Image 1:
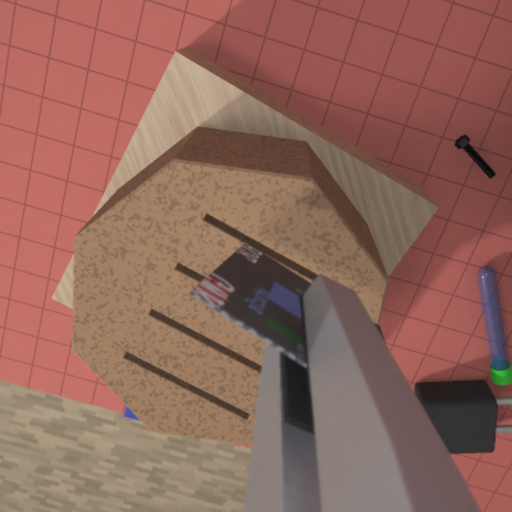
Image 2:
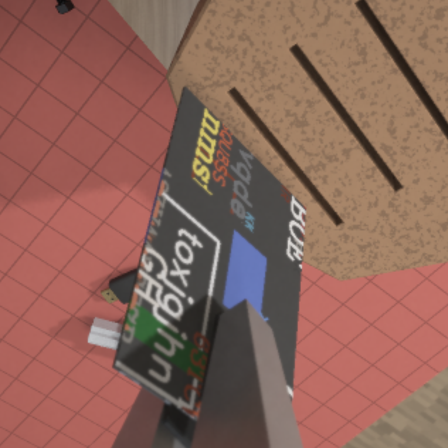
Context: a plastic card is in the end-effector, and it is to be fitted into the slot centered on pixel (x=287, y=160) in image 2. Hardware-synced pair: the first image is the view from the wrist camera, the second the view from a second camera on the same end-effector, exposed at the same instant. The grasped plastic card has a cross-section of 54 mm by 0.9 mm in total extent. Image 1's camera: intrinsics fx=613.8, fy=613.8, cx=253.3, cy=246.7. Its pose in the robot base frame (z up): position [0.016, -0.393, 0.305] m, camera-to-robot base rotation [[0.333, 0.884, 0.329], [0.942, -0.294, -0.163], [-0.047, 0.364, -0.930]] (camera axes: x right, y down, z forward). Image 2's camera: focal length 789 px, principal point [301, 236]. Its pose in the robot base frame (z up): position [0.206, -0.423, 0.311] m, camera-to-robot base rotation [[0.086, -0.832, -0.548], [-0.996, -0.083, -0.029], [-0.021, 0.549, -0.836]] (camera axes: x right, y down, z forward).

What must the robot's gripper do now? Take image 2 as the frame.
Swing the plastic card's rear end 15° toward the camera, pivoting on its leading end. Shift the plastic card 12 mm right and 9 mm away from the camera. Then guide it straight in.
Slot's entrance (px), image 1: [272, 254]
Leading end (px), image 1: [311, 284]
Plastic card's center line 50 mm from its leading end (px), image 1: [307, 320]
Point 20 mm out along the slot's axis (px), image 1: [271, 276]
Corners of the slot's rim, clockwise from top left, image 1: [206, 213], [340, 287], [336, 293], [203, 220]
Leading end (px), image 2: [248, 151]
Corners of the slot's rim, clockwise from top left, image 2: [226, 92], [234, 87], [343, 222], [336, 226]
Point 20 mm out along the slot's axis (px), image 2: [285, 193]
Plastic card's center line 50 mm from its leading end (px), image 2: [227, 292]
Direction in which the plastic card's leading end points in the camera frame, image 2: [0.06, -0.74, 0.67]
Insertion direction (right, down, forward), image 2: [0.02, -0.55, 0.84]
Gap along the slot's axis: 14 mm
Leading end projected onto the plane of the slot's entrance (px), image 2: [252, 129]
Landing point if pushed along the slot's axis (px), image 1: [310, 268]

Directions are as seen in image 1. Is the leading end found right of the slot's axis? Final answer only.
Yes

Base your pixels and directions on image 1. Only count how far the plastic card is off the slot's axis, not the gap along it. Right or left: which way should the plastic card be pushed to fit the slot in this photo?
It should be pushed to the left.
